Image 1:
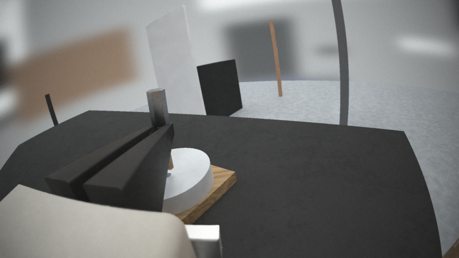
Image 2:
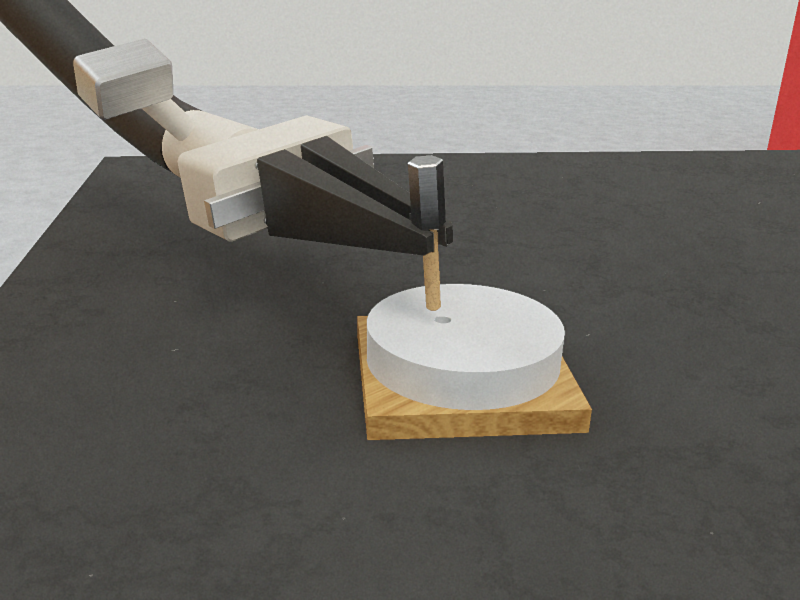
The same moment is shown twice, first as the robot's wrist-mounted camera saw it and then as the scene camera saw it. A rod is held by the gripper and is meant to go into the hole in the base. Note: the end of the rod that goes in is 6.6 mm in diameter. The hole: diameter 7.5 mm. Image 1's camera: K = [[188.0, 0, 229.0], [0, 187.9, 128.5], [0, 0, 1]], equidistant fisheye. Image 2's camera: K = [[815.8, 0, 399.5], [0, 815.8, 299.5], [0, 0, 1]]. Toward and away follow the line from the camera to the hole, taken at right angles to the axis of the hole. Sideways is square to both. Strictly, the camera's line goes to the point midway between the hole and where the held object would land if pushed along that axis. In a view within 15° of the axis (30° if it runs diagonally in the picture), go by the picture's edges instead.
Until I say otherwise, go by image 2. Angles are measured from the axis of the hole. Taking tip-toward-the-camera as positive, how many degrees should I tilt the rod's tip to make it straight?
5 degrees
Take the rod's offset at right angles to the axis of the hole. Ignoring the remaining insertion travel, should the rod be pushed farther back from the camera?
Yes.
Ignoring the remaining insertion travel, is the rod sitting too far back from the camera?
No.
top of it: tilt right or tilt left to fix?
right
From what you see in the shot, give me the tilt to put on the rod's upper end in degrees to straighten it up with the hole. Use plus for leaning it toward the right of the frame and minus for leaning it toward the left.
5°
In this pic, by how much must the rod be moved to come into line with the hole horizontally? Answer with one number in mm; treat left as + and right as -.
-4.3 mm
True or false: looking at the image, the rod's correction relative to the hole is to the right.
True
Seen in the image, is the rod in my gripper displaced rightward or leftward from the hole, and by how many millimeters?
Leftward, 4.3 mm
